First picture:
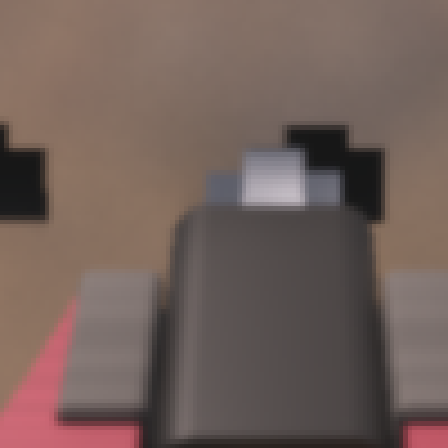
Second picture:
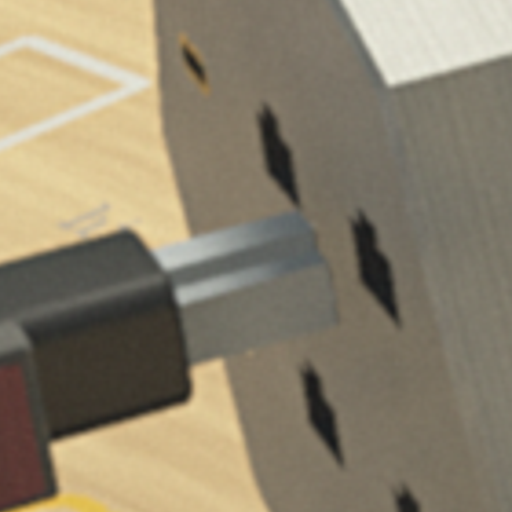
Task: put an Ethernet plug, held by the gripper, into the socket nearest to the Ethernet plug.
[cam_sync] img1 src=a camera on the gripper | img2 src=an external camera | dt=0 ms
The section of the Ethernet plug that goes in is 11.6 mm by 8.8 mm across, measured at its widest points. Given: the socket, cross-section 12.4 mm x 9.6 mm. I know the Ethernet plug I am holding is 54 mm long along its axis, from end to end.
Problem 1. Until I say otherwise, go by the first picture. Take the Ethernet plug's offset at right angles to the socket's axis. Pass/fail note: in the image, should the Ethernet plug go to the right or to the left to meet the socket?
To the right

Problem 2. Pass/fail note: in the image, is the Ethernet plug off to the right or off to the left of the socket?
Off to the left
